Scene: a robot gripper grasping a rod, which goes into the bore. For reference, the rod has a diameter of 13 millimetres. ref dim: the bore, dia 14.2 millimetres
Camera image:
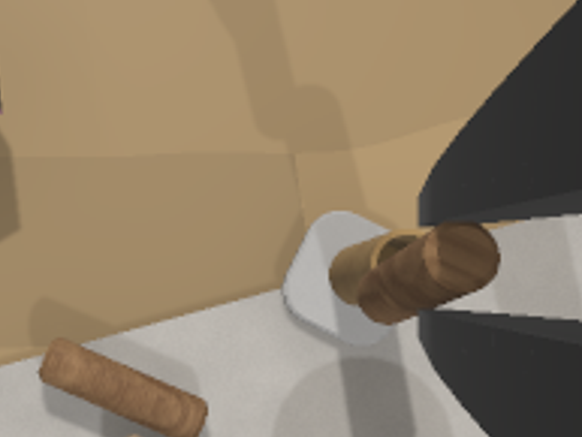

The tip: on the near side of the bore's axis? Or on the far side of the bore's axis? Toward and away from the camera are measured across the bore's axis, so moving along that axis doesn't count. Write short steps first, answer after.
Tip at (383, 296), bore at (408, 265)
Gap along the axis ≈ 4.3 mm
Pushed straight in, it lands at (378, 297)
Its miss has a component of 35.4 px to the near side
Scale that way ≈ 4.41 px/mm
Offset = 35.4 / 4.41 = 8.0 mm
=> near side

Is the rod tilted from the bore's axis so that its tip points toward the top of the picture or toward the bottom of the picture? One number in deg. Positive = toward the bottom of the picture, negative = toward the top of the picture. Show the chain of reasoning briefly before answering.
Tip at (383, 296)
30 mm back along its center line: (432, 271)
If it were straight, that would be at (433, 291)
The difference has a component of 20.4 px toward the top of the picture
At about 5.34 px/mm, that's 20.4 / 5.34 = 3.8 mm
Its back end leans asin(3.8 / 30) = 7° that way, so its tip points toward the bottom of the picture
=> 7

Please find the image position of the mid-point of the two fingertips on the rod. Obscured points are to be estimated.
(429, 268)

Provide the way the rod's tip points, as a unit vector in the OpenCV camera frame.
[0.02, 0.19, 0.98]
